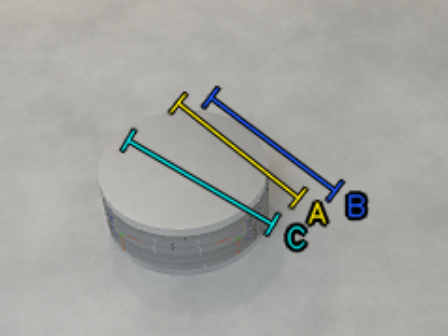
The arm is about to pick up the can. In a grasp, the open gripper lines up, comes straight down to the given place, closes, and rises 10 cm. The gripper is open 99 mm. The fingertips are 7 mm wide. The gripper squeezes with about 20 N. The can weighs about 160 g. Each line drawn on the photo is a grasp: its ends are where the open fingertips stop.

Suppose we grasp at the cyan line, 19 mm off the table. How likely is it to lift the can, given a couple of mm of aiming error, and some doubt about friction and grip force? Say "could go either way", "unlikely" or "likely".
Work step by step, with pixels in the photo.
Open fingertips: (128, 140) and (272, 224)
Way in: clear.
The fingers overlap it by 16 mm from their tips.
Width at the pads: 83 mm
Once gripped, the pads press on it about 5° from head-on.
Weight: about 160 g
Center of mass: (186, 190), 8 mm horizontally from the middle of where it's gripped
The pads can hold that.
Answer: likely
